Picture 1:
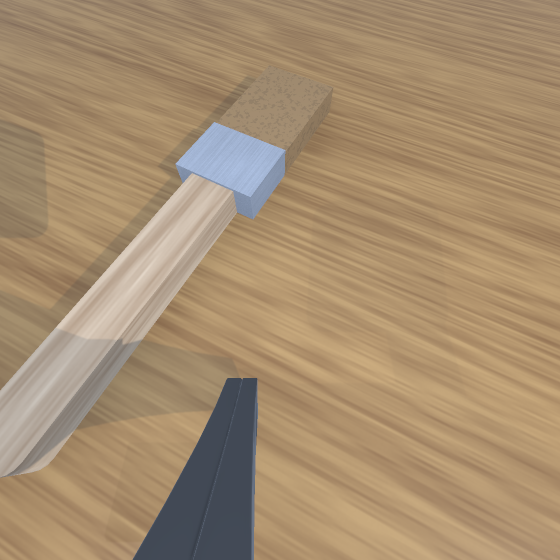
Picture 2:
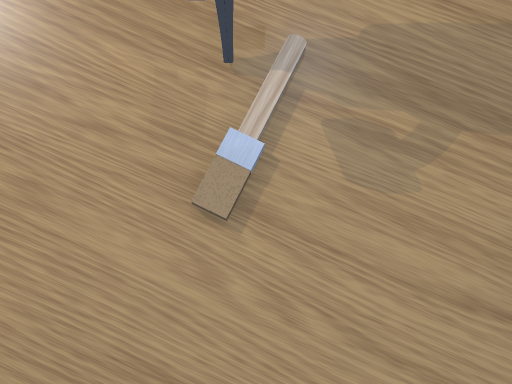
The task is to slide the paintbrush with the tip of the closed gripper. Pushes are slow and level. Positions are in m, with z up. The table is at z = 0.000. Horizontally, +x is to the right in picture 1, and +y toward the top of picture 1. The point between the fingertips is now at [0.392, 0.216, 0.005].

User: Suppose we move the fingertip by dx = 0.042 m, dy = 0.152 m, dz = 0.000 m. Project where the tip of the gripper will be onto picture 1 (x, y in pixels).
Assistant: [344, 70]

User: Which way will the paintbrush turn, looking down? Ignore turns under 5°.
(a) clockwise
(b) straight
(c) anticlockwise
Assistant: b

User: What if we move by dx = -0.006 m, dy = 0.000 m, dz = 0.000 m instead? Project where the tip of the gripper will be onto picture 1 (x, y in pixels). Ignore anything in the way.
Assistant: [222, 394]

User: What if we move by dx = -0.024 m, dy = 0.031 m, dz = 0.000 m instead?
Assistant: [173, 293]
